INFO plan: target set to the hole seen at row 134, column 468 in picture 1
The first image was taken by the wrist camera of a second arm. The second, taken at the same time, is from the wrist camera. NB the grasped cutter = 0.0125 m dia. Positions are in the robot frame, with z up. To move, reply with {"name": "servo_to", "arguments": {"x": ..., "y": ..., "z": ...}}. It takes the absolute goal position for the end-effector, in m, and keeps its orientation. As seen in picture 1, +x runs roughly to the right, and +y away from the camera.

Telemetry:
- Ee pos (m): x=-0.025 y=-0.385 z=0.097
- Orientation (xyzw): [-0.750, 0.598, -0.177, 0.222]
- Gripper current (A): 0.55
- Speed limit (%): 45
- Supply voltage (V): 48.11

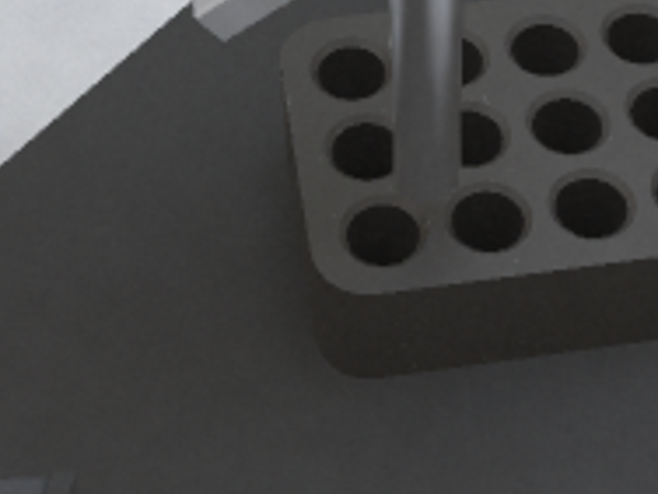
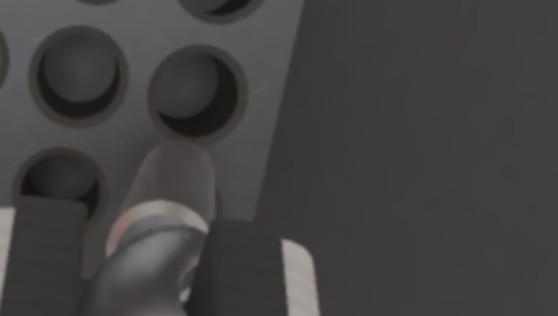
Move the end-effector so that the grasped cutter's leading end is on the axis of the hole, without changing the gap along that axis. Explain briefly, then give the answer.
Now at x=-0.025 y=-0.385 z=0.097
Move by x=0.009 y=0.021 z=0.000
x: -0.025 + 0.009 = -0.016
y: -0.385 + 0.021 = -0.364
z: 0.097 + 0.000 = 0.097
Answer: {"name": "servo_to", "arguments": {"x": -0.016, "y": -0.364, "z": 0.097}}
